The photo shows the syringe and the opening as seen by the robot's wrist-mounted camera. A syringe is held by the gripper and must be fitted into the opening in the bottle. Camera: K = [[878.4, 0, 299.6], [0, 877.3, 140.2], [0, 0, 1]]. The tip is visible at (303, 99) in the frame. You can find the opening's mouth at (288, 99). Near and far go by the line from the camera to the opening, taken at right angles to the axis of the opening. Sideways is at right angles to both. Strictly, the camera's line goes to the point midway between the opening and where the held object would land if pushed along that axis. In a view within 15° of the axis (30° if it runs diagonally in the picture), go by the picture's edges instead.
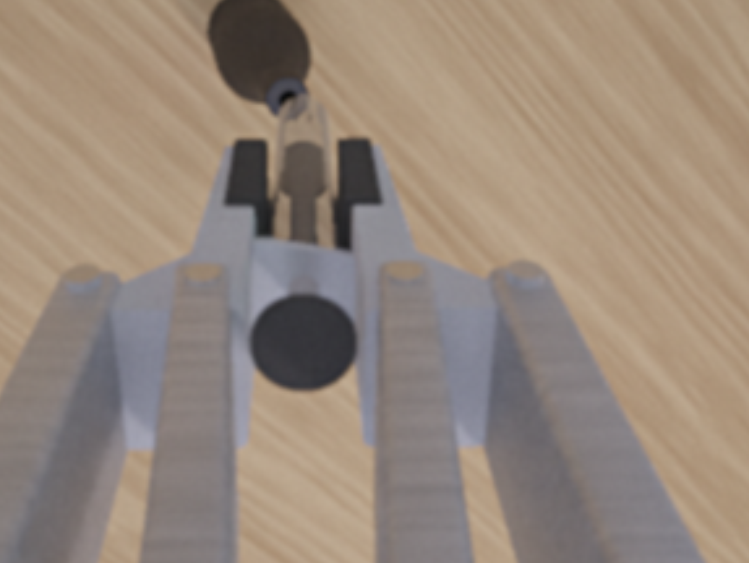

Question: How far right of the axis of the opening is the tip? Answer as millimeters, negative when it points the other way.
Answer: 3.3
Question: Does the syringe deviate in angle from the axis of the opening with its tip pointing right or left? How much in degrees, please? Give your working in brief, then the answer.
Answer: Tip at (303, 99)
50 mm back along its center line: (303, 175)
If it were straight, that would be at (347, 171)
The difference has a component of 40.3 px left
At about 5.13 px/mm, that's 40.3 / 5.13 = 7.9 mm
Its rear end leans asin(7.9 / 50) = 9° that way, so its tip points right
So: 9° right
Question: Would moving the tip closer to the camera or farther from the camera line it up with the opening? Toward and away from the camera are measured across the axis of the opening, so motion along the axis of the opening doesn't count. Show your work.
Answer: Tip at (303, 99), opening at (288, 99)
Gap along the axis ≈ 13.1 mm
Pushed straight in, it lands at (294, 85)
Its miss has a component of 8.8 px closer to the camera
Scale that way ≈ 3.62 px/mm
Offset = 8.8 / 3.62 = 2.4 mm
So: farther
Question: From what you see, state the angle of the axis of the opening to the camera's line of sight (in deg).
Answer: 19
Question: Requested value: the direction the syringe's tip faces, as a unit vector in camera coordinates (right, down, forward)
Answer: [0.00, -0.34, 0.94]
